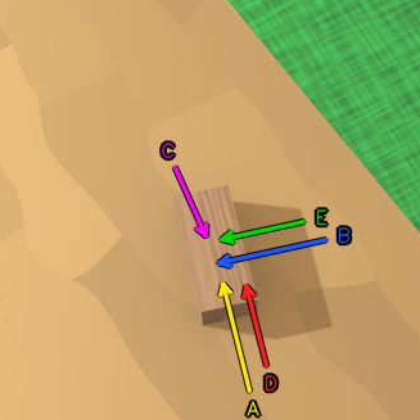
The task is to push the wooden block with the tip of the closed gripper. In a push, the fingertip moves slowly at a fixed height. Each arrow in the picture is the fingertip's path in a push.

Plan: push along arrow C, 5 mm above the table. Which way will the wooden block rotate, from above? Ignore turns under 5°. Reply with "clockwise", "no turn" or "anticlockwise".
no turn
